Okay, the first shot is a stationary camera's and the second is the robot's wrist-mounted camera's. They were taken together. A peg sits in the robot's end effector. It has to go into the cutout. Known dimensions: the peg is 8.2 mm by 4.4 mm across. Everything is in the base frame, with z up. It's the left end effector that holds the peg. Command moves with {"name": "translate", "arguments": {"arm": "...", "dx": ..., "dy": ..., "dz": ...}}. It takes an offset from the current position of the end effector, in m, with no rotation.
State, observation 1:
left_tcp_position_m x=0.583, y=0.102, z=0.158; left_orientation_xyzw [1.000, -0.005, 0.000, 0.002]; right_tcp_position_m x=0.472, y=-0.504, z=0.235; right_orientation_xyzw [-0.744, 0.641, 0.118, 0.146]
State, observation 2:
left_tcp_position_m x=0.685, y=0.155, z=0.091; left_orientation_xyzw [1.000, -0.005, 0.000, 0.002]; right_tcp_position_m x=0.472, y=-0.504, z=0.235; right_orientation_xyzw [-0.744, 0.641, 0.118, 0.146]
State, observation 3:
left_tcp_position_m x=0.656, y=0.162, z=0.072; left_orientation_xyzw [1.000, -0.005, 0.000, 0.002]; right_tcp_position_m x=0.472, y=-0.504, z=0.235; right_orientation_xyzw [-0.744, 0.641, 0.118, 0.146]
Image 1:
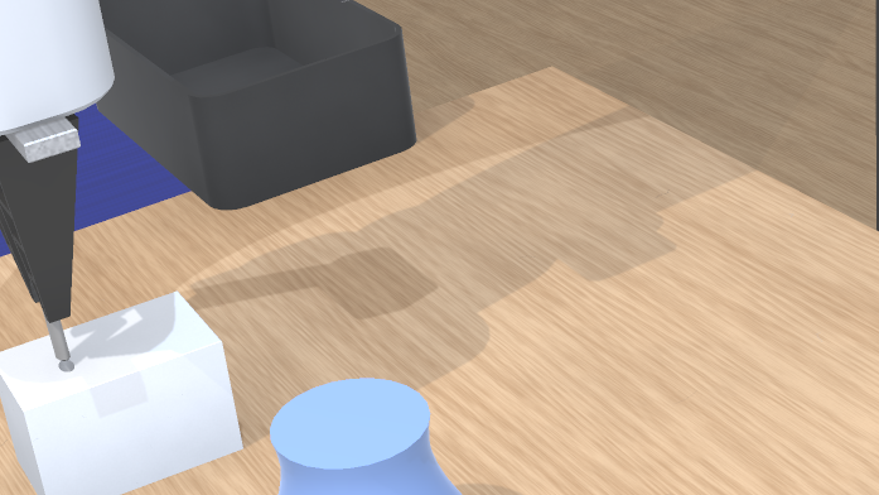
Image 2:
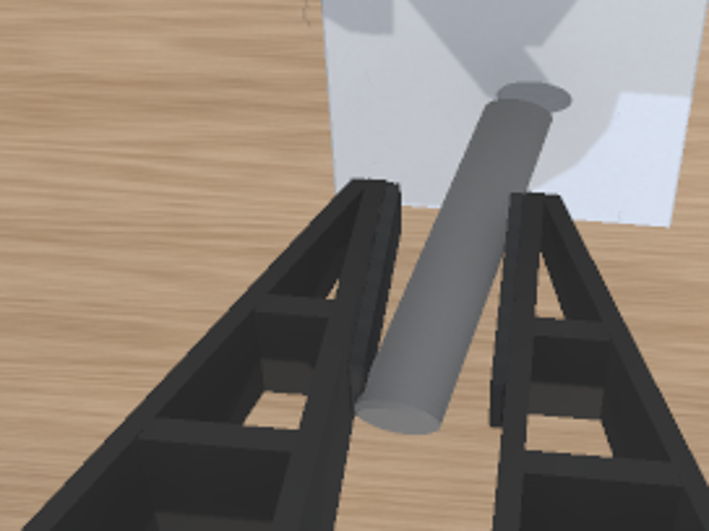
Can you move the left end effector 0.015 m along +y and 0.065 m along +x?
{"name": "translate", "arguments": {"arm": "left", "dx": 0.065, "dy": 0.015, "dz": 0.000}}

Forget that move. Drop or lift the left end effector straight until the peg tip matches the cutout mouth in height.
{"name": "translate", "arguments": {"arm": "left", "dx": 0.000, "dy": 0.000, "dz": -0.002}}

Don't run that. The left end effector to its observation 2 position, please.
{"name": "translate", "arguments": {"arm": "left", "dx": 0.029, "dy": -0.007, "dz": 0.019}}

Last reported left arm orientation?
[1.000, -0.005, 0.000, 0.002]
